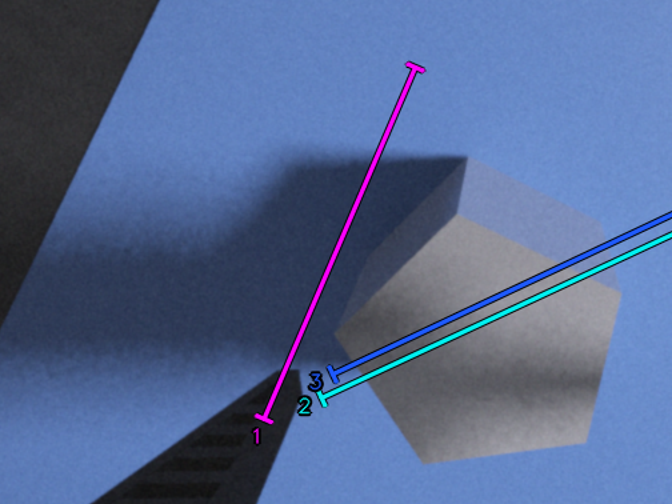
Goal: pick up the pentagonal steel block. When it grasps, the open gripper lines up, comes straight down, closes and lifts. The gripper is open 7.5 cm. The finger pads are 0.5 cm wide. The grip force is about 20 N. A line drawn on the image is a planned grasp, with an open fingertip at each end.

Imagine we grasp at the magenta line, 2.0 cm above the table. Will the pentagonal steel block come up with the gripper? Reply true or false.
false
